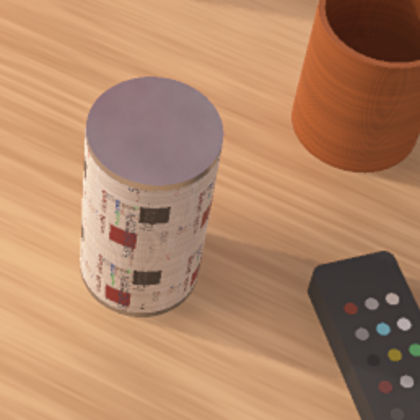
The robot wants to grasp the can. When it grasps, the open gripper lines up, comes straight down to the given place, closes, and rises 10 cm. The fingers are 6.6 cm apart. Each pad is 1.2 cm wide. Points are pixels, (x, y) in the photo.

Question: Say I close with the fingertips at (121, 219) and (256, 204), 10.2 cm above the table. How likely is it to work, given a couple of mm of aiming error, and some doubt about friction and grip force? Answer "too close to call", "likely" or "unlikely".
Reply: unlikely
